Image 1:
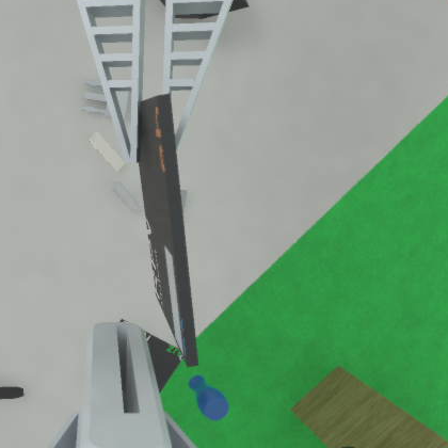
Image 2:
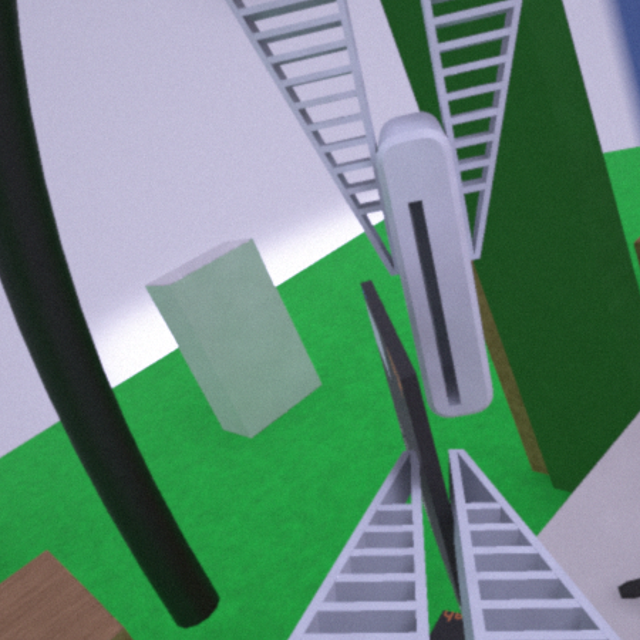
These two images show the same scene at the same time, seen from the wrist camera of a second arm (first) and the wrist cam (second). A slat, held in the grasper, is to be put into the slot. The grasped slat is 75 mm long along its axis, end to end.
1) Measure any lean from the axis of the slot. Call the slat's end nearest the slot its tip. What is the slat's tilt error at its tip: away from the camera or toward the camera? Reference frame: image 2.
The tip is off by 3° away from the camera.
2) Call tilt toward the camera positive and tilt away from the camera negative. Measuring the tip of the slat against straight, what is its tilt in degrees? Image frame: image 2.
-3°
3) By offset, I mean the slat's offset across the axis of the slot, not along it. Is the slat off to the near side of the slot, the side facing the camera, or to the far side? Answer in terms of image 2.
far
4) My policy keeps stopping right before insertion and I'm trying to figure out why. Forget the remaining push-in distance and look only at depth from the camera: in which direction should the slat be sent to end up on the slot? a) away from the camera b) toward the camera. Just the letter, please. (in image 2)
b
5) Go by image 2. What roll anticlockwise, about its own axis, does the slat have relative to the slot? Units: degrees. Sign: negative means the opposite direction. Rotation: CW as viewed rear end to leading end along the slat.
2
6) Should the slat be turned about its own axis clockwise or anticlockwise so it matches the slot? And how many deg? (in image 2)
clockwise, 2 deg
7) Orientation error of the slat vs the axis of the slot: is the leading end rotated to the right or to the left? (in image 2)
left
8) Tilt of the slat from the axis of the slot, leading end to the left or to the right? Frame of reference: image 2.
left
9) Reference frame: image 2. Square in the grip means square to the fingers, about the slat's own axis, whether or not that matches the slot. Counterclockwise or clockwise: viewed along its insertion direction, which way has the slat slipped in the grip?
It has slipped counterclockwise in the grip.
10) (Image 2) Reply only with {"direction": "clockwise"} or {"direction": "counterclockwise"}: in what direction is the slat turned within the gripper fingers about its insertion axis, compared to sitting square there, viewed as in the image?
{"direction": "counterclockwise"}
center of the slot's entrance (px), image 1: (125, 360)
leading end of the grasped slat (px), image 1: (173, 324)
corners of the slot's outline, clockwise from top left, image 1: (116, 325), (127, 325), (140, 413), (123, 413)
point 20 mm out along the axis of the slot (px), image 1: (127, 302)
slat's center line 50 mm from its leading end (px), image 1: (156, 183)
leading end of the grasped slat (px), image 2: (393, 382)
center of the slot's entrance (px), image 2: (436, 309)
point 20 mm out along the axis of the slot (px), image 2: (440, 334)
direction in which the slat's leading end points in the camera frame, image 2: [-0.13, -0.32, 0.94]
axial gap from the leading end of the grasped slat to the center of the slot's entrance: 6 mm
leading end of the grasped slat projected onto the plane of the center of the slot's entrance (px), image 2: (393, 373)
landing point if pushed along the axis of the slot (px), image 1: (172, 339)
